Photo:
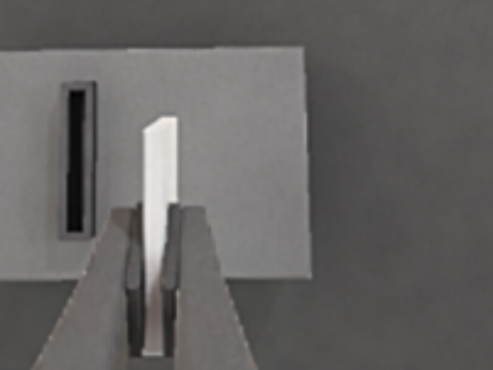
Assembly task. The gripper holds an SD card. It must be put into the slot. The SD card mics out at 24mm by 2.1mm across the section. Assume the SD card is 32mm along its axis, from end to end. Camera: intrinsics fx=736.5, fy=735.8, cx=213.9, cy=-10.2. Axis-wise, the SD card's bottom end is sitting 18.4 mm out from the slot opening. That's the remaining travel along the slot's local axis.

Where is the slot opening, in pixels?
[75, 159]
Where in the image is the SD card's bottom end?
[170, 196]
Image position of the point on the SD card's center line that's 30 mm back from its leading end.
[154, 237]
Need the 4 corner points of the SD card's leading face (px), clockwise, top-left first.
[163, 117], [176, 117], [177, 278], [163, 278]
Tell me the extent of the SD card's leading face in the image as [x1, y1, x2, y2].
[163, 117, 177, 278]
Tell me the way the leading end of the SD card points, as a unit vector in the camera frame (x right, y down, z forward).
[0.00, 0.13, 0.99]
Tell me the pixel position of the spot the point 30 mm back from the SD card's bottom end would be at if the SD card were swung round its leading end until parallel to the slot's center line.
[149, 231]
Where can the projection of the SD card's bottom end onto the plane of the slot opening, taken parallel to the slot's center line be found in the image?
[178, 183]
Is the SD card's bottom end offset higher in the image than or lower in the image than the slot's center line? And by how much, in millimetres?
Lower, 4.0 mm
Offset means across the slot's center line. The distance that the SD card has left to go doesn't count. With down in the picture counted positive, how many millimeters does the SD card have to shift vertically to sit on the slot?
-4.0 mm
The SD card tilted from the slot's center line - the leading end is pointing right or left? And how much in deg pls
Left, 1.1°
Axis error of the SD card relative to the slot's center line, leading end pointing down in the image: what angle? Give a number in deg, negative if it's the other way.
-1.2
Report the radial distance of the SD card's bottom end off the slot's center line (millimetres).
18.8 mm
